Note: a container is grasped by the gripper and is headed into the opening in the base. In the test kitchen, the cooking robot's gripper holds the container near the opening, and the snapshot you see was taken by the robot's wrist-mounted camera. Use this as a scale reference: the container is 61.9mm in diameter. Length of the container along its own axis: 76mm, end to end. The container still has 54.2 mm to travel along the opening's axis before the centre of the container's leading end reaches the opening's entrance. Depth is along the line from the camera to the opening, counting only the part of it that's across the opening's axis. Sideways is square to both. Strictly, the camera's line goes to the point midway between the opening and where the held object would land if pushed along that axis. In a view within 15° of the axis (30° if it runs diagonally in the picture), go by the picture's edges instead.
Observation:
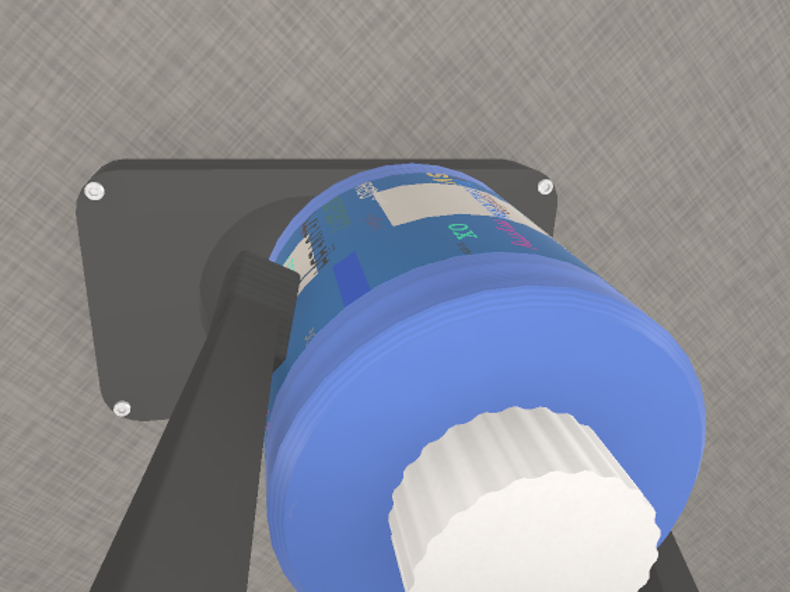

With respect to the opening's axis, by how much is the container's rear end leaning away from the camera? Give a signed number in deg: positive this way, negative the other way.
1.7

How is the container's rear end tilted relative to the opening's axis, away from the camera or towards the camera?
Away

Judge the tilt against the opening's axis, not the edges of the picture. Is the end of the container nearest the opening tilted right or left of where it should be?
right

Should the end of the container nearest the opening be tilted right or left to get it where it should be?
left

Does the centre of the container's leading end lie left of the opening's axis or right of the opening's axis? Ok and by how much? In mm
Right, 21.4 mm

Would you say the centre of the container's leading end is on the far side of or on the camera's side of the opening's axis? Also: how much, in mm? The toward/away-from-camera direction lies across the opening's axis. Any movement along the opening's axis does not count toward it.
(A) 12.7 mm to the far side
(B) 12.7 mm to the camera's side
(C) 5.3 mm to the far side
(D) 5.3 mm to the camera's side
B

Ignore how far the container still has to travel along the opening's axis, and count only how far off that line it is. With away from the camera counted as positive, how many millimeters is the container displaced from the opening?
-12.7 mm

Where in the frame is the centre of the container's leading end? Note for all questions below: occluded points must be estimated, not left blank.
(401, 299)

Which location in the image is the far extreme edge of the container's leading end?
(446, 392)

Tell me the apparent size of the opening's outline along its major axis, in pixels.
212 px

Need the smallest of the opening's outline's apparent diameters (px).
194 px

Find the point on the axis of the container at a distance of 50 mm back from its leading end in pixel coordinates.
(469, 436)

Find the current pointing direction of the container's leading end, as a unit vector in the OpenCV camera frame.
[-0.18, -0.43, 0.88]

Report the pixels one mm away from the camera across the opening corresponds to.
3.0

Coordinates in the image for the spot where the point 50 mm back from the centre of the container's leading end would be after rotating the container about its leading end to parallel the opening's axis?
(488, 418)

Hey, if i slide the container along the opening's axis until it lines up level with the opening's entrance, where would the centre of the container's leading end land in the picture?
(352, 233)
